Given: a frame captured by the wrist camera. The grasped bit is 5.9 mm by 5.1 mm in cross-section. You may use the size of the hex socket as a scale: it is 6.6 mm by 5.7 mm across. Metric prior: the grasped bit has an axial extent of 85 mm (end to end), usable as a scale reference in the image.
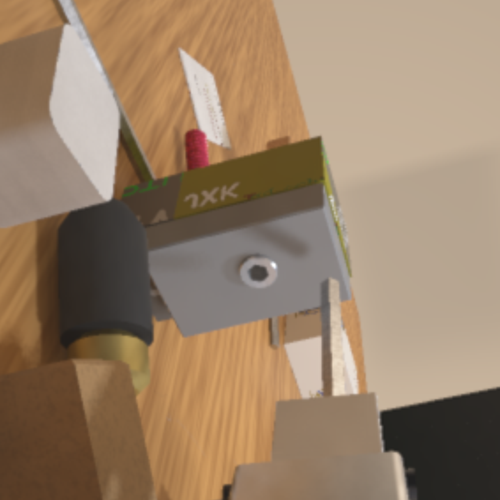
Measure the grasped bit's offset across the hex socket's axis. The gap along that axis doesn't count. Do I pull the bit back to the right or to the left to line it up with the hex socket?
left
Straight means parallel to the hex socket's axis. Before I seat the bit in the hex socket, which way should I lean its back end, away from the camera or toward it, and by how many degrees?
Away from the camera, by 7 degrees.
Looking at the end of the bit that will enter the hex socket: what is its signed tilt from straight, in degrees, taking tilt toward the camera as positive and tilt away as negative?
-7°
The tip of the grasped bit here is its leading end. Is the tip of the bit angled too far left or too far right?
Too far right
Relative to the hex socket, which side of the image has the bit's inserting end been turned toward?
Right
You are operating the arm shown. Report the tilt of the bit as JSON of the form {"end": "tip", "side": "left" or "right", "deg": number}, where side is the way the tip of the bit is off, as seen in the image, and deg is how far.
{"end": "tip", "side": "right", "deg": 2}
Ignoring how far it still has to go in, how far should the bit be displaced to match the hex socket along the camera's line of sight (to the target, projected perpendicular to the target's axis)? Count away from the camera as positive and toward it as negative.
+2.9 mm
